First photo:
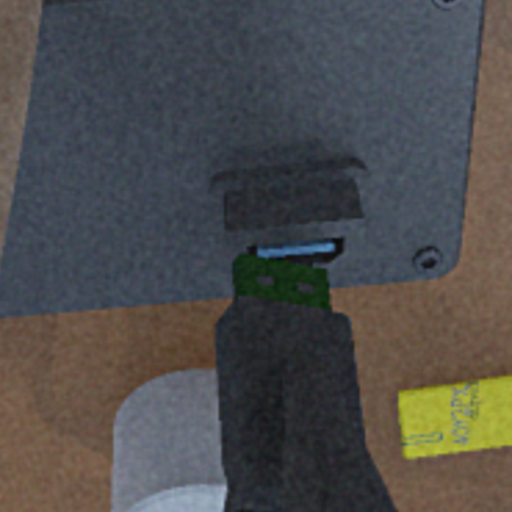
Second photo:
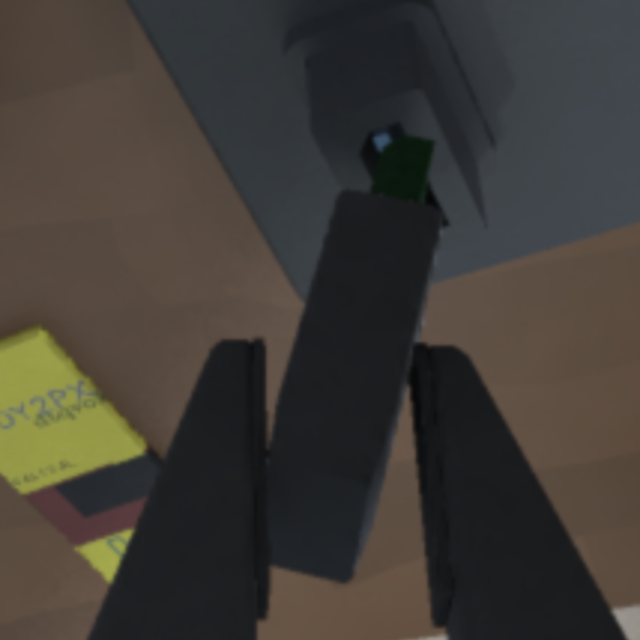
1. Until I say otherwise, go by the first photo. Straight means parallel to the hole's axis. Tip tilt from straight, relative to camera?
16.2° toward the camera.
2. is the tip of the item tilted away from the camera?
no
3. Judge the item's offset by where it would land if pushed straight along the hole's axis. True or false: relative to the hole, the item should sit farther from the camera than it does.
True
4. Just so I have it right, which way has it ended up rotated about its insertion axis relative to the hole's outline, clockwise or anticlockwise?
Clockwise
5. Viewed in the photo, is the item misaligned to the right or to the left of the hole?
Left
